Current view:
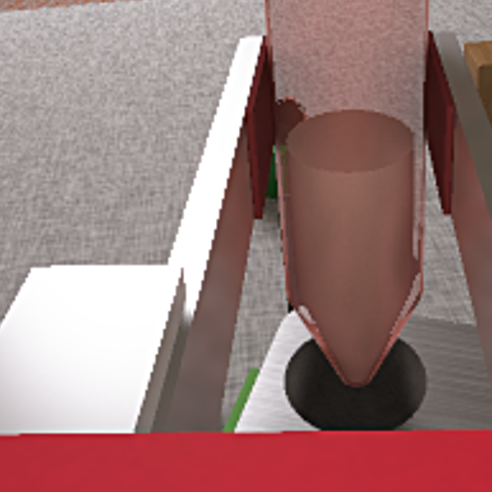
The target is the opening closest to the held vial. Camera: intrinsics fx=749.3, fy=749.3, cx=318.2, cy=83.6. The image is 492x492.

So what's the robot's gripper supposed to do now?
It's lined up and straight, so push it straight in.
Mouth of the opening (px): (355, 377)
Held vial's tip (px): (356, 374)
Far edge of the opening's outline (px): (353, 326)
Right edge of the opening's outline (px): (426, 376)
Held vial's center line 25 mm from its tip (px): (353, 278)
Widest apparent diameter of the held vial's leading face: 32 px
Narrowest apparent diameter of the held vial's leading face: 25 px
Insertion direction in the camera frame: [0.04, 0.91, 0.42]
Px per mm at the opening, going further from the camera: 3.7
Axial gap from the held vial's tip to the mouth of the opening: 1.9 mm
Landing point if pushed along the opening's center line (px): (356, 381)
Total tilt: 0 deg
